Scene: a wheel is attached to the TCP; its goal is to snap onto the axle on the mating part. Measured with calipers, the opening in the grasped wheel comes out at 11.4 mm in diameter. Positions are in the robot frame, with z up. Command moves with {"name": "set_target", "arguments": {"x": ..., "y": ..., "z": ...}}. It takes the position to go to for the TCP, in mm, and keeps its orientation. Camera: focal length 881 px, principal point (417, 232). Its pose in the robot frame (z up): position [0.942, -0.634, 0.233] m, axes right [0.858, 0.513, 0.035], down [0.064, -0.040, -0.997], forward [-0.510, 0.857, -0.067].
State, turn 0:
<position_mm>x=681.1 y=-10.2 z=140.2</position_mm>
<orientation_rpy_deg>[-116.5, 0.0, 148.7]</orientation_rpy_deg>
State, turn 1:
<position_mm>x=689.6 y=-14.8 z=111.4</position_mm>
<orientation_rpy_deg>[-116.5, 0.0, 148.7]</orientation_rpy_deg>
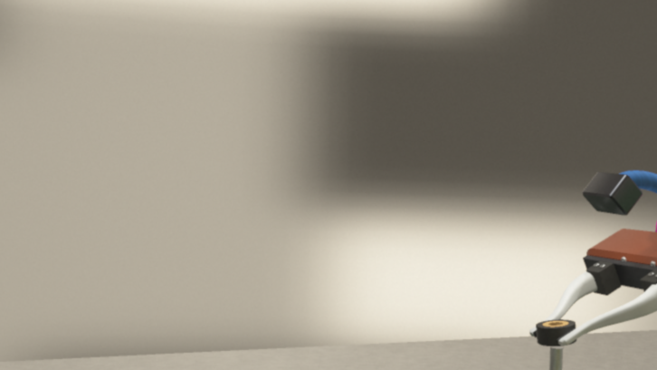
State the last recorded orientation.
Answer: [-116.5, 0.0, 148.7]
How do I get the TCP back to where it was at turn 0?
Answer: {"name": "set_target", "arguments": {"x": 681.1, "y": -10.2, "z": 140.2}}
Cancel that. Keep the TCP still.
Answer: {"name": "set_target", "arguments": {"x": 689.6, "y": -14.8, "z": 111.4}}
